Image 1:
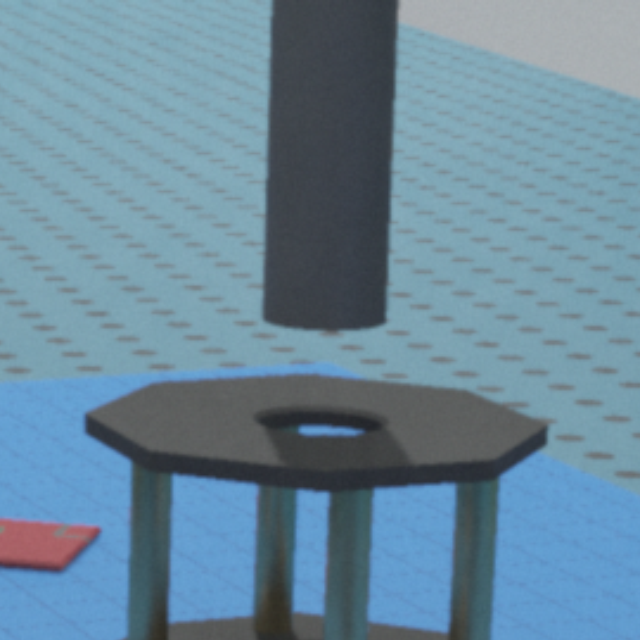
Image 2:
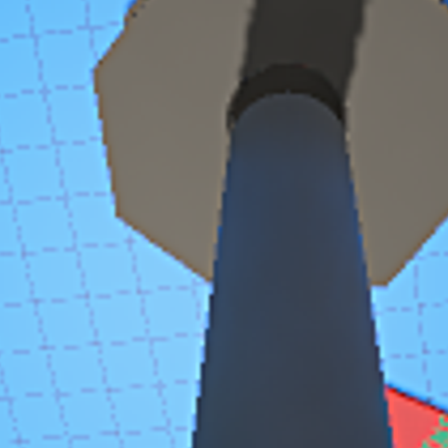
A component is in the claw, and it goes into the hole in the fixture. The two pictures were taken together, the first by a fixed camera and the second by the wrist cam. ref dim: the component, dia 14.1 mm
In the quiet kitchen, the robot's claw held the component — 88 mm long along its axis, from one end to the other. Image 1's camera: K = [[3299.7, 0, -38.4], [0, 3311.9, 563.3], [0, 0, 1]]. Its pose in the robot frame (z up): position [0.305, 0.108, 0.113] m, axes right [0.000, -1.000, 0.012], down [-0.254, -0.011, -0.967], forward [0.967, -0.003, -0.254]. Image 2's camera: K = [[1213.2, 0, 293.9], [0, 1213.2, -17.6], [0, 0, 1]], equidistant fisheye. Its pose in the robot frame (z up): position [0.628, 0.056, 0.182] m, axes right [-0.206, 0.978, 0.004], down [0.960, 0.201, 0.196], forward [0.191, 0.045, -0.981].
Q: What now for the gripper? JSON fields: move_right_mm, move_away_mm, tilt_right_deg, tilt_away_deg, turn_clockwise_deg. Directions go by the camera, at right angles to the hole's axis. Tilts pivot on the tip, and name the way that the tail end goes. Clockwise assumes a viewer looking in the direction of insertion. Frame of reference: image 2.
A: {"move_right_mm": -0.1, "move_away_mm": 0.1, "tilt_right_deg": 0, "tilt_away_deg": 0, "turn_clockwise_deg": 0}
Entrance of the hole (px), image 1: (320, 419)
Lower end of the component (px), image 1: (324, 319)
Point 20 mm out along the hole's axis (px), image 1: (327, 246)
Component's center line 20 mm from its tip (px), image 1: (330, 143)
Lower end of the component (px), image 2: (288, 149)
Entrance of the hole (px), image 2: (287, 120)
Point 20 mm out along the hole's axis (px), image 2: (287, 174)
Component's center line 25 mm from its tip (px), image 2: (289, 230)
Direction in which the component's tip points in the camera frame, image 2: [-0.01, -0.20, 0.98]
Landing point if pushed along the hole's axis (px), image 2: (288, 119)
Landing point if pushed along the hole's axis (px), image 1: (320, 420)

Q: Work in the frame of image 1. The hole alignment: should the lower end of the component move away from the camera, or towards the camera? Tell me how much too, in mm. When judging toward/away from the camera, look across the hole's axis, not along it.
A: 0.2 mm away
